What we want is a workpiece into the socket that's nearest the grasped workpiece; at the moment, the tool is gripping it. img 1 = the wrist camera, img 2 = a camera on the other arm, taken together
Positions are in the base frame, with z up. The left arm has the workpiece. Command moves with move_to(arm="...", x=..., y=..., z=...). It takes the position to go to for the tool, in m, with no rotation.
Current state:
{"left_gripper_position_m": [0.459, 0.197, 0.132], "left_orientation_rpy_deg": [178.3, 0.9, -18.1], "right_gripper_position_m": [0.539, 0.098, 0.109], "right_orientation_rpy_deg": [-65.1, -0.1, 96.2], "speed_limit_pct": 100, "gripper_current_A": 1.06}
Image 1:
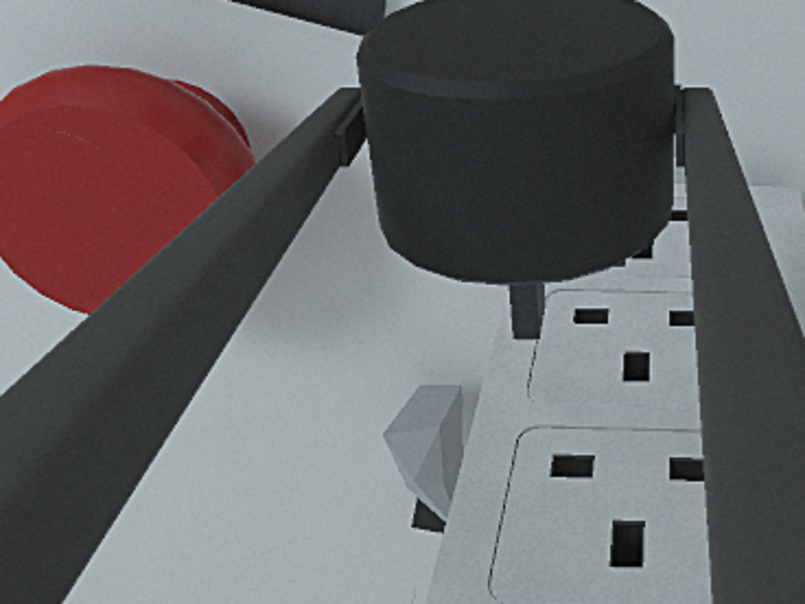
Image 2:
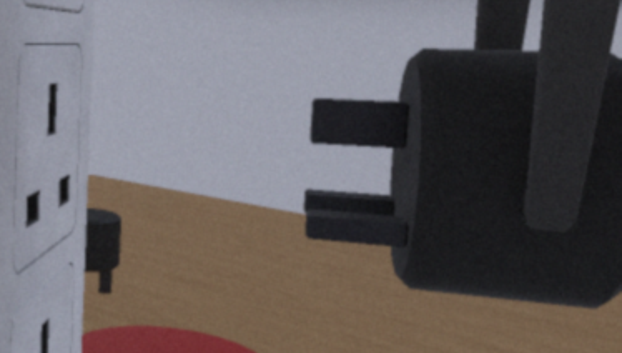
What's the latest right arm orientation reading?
[-65.1, -0.1, 96.2]
